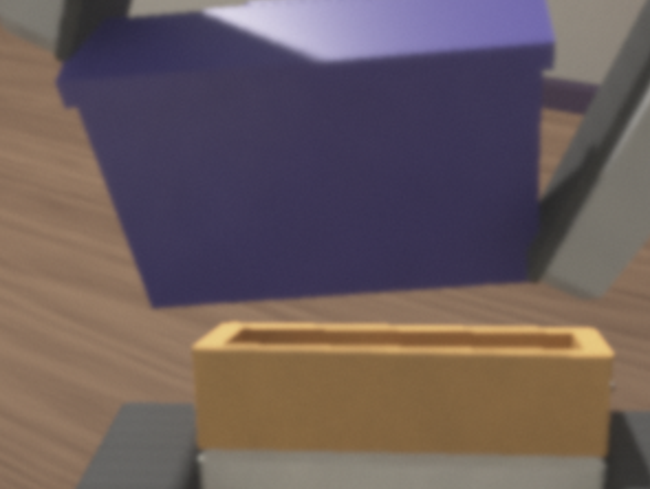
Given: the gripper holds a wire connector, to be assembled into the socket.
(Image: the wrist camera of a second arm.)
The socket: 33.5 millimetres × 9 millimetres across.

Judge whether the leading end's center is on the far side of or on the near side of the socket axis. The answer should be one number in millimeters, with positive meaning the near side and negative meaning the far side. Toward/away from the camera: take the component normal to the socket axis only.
5.7
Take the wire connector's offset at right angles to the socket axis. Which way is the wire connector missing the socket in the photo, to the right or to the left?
It's missing it to the left.
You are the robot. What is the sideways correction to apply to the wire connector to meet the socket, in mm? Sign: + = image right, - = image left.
+5.5 mm
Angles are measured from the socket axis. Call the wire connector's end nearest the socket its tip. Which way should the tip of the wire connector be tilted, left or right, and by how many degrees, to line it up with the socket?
Left, 6 degrees
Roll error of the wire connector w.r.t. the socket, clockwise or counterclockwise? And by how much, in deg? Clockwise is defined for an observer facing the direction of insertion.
Counterclockwise, 2°
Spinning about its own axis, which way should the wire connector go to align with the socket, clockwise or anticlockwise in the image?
It should go clockwise.
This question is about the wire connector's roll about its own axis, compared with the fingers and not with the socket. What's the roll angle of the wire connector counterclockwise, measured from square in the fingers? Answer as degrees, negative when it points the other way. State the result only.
14
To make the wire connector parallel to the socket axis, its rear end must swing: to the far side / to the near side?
Far side
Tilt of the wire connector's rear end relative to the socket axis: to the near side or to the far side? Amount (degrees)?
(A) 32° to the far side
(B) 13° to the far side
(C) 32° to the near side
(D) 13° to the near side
C
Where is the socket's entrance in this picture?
[404, 338]
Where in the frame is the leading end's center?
[344, 266]
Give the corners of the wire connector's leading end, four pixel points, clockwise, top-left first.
[167, 249], [527, 223], [536, 284], [152, 311]
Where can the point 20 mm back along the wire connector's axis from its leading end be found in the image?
[308, 46]
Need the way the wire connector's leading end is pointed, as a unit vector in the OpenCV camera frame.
[0.07, 0.63, 0.77]
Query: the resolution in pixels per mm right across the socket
10.4
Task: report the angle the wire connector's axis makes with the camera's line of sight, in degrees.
52°
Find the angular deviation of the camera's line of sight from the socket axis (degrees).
79°
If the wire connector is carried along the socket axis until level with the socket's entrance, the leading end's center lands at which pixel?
[345, 350]
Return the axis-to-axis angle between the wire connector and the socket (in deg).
32°
